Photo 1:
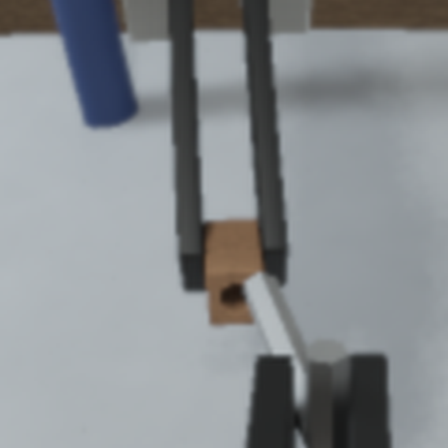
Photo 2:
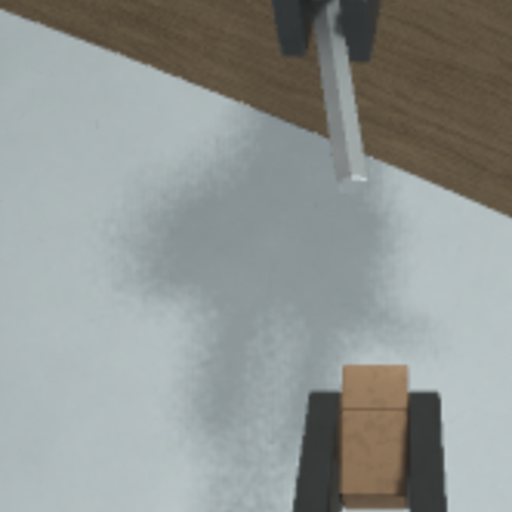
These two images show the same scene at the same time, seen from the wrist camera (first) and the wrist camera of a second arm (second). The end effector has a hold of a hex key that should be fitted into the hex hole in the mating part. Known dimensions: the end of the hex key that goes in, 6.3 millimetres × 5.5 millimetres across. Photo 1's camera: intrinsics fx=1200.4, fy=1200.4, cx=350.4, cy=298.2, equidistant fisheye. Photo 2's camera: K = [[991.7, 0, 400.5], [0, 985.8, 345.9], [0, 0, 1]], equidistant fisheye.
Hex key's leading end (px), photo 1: (260, 286)
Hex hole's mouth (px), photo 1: (236, 298)
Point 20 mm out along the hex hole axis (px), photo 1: (240, 352)
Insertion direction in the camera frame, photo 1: [-0.12, -0.50, 0.86]
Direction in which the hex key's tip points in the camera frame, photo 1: [-0.27, -0.50, 0.83]
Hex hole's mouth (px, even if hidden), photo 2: (375, 375)
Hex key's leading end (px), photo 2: (352, 186)
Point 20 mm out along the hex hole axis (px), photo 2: (376, 277)
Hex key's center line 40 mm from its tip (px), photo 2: (327, 21)
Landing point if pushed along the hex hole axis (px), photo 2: (348, 336)
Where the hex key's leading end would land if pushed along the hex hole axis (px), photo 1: (251, 213)
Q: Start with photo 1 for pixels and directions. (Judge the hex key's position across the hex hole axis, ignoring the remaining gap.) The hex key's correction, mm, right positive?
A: -4.7 mm
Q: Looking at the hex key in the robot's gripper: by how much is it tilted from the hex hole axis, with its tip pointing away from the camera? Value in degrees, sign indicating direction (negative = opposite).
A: -1
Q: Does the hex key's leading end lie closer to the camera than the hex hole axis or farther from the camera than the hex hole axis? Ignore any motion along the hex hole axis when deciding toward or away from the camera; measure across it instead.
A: Closer
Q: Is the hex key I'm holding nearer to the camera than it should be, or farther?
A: It's nearer than it should be.
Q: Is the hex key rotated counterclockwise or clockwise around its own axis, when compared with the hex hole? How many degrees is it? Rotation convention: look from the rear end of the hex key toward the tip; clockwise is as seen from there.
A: Unclear from this view: probably between 20° clockwise and 12° counterclockwise. A closer look or another angle would help.
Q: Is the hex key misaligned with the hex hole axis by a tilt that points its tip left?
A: Yes
